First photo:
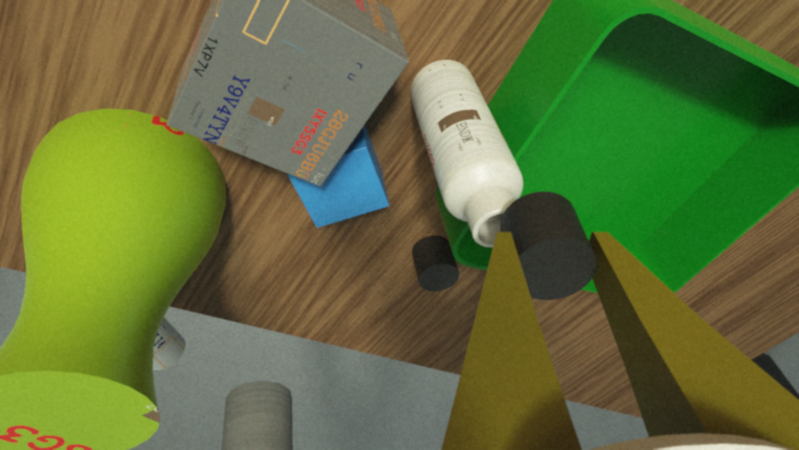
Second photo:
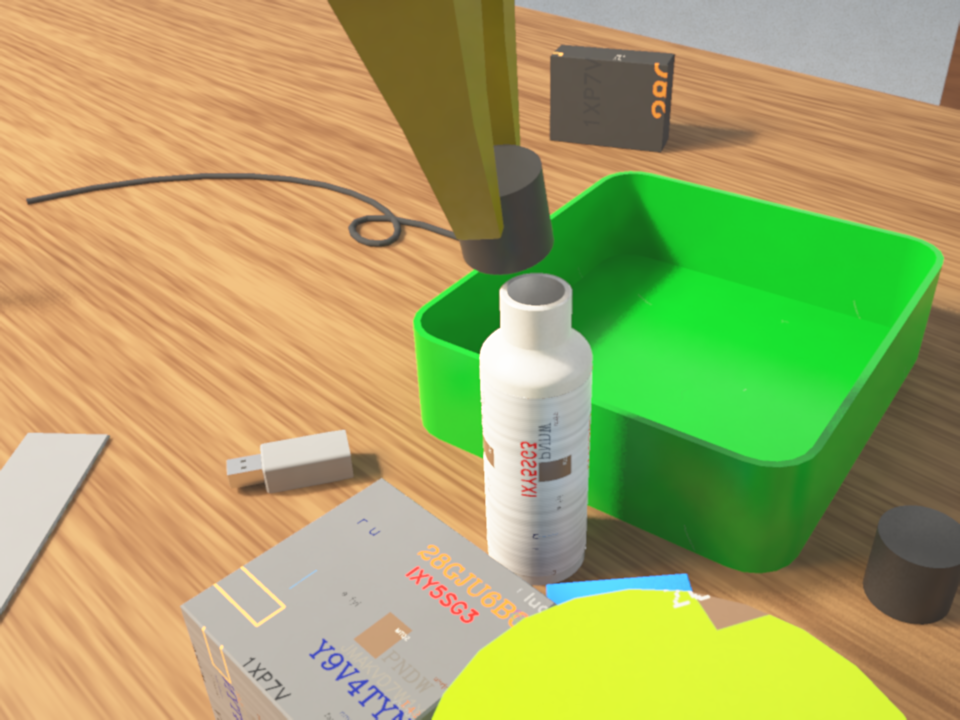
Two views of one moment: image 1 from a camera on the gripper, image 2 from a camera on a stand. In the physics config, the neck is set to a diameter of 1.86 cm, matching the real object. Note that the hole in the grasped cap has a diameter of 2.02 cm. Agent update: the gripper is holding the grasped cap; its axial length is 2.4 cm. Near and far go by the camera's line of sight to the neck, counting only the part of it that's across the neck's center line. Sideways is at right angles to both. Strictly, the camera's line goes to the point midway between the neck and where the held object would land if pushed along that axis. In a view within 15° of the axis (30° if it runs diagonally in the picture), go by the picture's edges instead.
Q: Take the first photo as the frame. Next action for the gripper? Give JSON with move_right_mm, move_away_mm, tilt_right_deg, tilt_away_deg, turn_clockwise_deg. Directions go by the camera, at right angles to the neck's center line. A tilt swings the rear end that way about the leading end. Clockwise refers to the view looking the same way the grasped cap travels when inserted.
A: {"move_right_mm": -12.6, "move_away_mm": 3.9, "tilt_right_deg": 5, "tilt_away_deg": 10, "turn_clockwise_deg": 0}

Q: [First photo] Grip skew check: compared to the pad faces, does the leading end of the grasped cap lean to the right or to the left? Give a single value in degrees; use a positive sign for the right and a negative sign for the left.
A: 0
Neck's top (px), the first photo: (499, 229)
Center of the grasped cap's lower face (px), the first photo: (537, 221)
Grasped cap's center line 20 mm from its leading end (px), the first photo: (551, 262)
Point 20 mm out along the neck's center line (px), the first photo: (516, 272)
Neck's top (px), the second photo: (535, 290)
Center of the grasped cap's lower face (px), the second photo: (508, 246)
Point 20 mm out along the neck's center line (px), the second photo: (535, 221)
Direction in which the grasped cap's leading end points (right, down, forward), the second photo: [0.18, 0.73, 0.66]
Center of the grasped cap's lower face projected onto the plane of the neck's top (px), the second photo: (508, 269)
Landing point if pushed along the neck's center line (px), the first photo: (530, 207)
